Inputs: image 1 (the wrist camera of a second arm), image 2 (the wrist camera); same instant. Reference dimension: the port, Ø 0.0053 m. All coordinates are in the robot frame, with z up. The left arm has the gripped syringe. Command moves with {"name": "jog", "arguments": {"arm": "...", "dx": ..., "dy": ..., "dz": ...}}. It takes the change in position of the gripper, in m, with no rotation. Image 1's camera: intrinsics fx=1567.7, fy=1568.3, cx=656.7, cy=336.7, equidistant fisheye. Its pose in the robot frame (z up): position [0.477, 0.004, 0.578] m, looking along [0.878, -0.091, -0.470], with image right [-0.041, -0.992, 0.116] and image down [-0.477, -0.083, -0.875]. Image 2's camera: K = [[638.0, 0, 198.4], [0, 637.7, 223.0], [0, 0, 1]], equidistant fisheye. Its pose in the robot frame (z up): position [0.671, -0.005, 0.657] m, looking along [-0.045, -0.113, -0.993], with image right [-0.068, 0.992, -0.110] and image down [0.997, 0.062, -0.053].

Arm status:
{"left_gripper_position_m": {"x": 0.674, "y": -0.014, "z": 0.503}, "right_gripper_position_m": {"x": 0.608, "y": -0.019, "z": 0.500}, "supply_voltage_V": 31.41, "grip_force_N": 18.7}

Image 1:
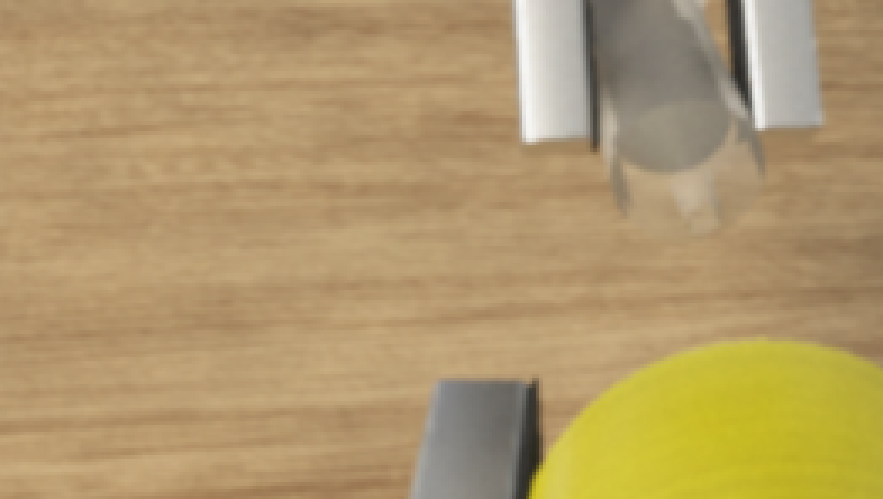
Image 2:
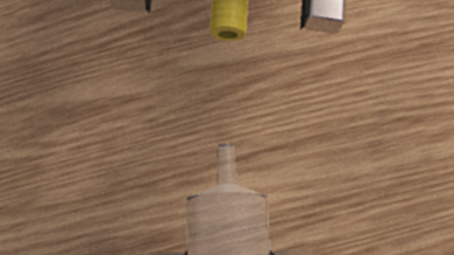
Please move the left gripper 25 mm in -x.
{"name": "jog", "arguments": {"arm": "left", "dx": -0.025, "dy": 0.000, "dz": 0.000}}
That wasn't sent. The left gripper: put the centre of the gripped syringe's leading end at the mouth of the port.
{"name": "jog", "arguments": {"arm": "left", "dx": -0.030, "dy": -0.002, "dz": -0.005}}
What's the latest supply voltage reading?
31.41 V
